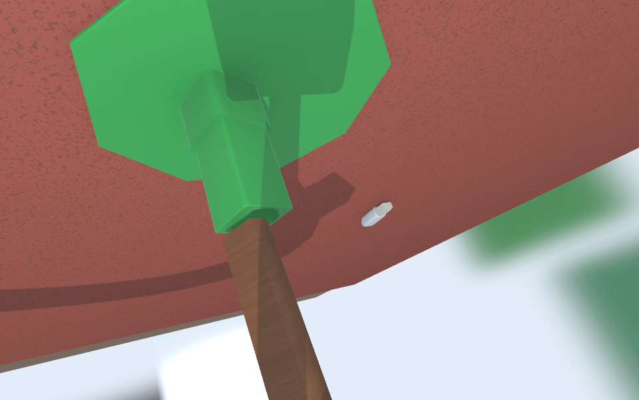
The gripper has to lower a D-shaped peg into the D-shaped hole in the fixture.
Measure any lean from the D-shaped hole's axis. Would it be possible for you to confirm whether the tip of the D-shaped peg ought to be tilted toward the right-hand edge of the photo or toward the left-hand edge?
It ought to be tilted toward the right-hand edge.
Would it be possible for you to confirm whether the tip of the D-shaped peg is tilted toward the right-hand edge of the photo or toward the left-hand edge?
It is tilted toward the left-hand edge.
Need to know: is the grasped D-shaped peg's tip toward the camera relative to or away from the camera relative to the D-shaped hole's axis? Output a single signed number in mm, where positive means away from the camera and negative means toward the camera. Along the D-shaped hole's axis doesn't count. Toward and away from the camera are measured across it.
-4.0
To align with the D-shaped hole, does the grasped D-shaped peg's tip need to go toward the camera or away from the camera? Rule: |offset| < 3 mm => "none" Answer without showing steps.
away
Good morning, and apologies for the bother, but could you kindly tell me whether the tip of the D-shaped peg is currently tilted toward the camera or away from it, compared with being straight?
Away
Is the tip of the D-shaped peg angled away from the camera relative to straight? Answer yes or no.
yes
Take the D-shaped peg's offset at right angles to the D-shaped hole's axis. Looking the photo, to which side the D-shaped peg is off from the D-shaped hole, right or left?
Left
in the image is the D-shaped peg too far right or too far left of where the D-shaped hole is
too far left
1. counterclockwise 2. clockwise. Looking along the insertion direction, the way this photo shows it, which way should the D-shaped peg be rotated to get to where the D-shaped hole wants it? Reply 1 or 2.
1
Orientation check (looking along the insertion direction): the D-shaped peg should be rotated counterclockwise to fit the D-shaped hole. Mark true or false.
True
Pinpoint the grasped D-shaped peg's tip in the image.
x=245, y=230
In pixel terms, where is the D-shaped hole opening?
x=254, y=220
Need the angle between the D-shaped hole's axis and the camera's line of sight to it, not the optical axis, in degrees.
69
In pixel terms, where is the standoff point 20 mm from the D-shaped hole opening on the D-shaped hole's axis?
x=269, y=270
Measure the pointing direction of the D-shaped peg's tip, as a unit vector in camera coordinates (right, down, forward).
[-0.37, -0.84, 0.39]
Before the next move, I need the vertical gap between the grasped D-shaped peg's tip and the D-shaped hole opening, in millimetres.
4.1
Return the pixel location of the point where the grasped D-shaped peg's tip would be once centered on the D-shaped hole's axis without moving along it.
x=257, y=230
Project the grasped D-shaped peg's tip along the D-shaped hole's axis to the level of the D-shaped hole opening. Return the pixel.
x=242, y=220
